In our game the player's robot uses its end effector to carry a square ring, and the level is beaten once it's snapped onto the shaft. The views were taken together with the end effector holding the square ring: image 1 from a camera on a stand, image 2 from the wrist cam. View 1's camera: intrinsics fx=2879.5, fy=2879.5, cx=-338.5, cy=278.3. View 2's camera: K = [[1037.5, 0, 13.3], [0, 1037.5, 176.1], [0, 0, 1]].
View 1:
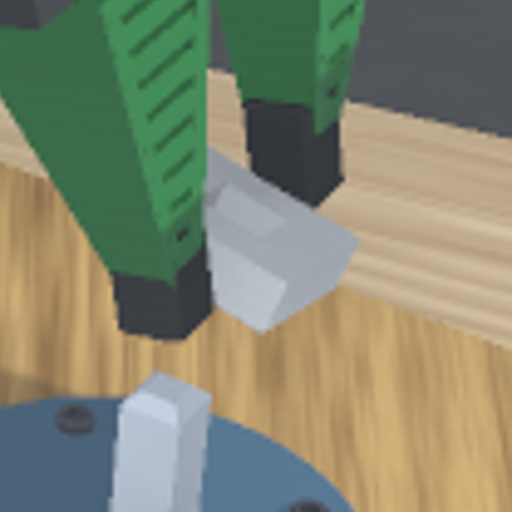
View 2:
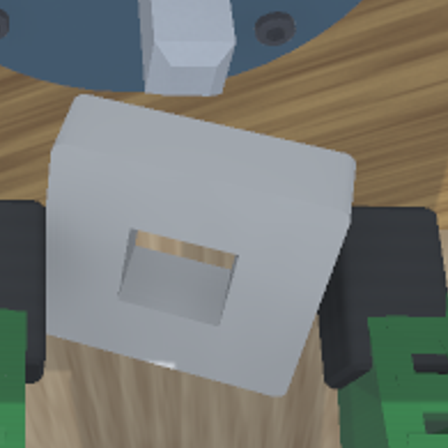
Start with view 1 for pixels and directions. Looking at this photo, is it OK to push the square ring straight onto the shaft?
No. Swing the square ring's rear end 18.9 degrees to the left and 10.2 degrees nearer to the camera, pivoting on its leading end. Shift the square ring 4.9 mm to the left. Then guide it straight on.
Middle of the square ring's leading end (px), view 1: x=217, y=259
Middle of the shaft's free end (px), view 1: x=167, y=388
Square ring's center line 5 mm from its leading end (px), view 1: x=233, y=228
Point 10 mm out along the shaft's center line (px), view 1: x=172, y=329
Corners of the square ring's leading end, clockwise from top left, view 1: x=93, y=229, x=176, y=189, x=337, y=288, x=261, y=335
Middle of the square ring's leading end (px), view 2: x=190, y=222
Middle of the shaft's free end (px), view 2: x=190, y=81
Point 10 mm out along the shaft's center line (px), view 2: x=197, y=151
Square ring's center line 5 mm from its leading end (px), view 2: x=181, y=257
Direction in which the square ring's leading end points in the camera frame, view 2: [0.30, -0.63, 0.71]
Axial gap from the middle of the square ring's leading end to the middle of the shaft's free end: 21.9 mm
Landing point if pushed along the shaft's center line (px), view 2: x=174, y=56
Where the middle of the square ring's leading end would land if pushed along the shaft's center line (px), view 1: x=203, y=390

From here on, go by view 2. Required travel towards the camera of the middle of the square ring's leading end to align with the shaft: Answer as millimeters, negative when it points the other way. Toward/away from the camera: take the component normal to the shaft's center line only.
-4.6

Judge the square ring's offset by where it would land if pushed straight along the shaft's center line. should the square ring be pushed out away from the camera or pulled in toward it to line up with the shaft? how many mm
pushed out away from the camera, 4.6 mm

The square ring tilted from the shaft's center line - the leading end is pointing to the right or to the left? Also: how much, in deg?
Right, 13.7 degrees

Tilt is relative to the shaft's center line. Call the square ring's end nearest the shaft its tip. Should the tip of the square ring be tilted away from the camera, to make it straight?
No

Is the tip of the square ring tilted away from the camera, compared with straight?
Yes
